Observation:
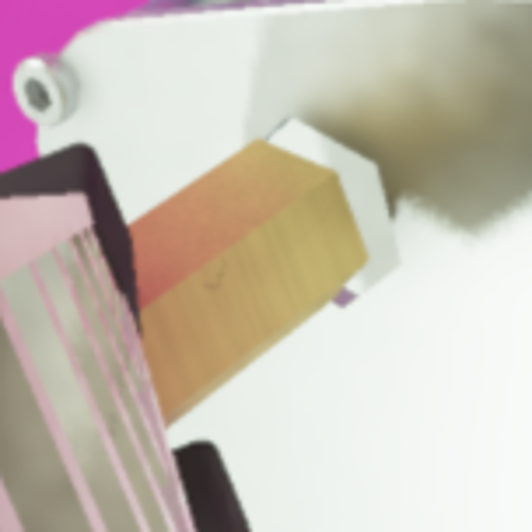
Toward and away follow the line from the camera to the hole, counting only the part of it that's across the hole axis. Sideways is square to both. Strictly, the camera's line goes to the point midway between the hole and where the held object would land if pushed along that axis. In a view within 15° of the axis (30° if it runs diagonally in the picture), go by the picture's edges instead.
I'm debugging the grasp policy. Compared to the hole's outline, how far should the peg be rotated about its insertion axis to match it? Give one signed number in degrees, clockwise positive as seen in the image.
6°

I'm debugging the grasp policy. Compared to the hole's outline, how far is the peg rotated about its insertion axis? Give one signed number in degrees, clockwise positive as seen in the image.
-6°

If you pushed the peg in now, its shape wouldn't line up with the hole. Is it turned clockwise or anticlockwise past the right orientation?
It's turned anticlockwise past it.
